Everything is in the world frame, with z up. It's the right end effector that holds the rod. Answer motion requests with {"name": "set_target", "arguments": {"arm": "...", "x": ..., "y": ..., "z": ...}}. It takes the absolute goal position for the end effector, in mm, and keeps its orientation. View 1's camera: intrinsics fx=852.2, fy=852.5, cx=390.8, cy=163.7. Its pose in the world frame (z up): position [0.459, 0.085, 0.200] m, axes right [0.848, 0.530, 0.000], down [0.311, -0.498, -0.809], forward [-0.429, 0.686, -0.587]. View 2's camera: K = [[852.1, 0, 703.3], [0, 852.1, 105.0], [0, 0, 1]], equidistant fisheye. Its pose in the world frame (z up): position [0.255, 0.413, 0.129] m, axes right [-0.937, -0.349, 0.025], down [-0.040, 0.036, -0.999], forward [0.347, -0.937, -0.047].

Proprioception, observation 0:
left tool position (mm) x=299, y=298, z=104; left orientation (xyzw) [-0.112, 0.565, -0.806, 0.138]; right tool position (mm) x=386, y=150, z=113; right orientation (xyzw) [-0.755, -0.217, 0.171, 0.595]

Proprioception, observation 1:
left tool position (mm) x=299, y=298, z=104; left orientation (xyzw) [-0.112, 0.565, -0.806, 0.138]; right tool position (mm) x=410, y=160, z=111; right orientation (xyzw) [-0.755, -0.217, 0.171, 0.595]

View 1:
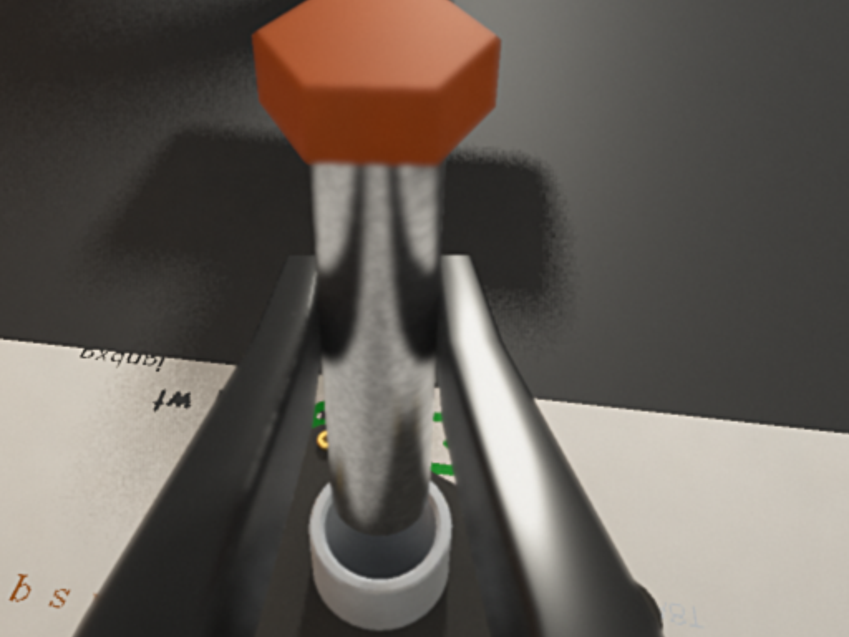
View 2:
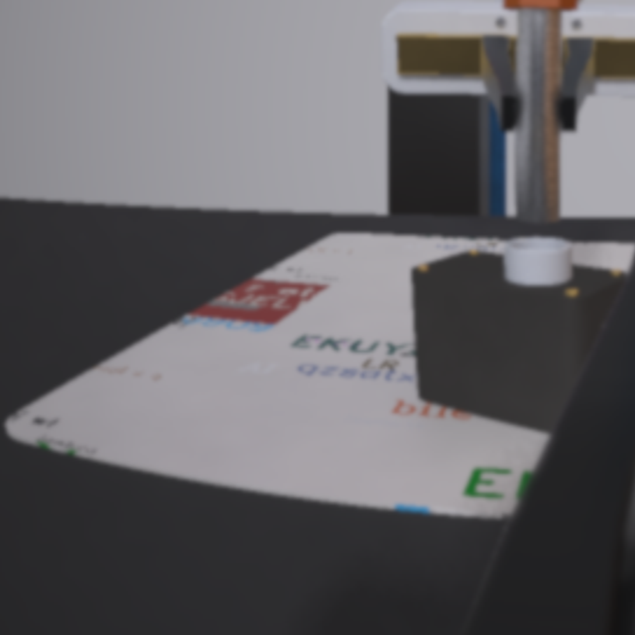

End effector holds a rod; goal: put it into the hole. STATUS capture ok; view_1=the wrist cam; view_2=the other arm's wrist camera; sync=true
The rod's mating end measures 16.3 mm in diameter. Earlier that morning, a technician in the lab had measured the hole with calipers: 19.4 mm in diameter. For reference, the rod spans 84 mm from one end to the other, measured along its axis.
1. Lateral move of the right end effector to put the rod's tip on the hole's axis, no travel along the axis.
{"name": "set_target", "arguments": {"arm": "right", "x": 410, "y": 160, "z": 111}}

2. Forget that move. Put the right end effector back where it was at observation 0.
{"name": "set_target", "arguments": {"arm": "right", "x": 386, "y": 150, "z": 113}}

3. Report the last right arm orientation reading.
[-0.755, -0.217, 0.171, 0.595]
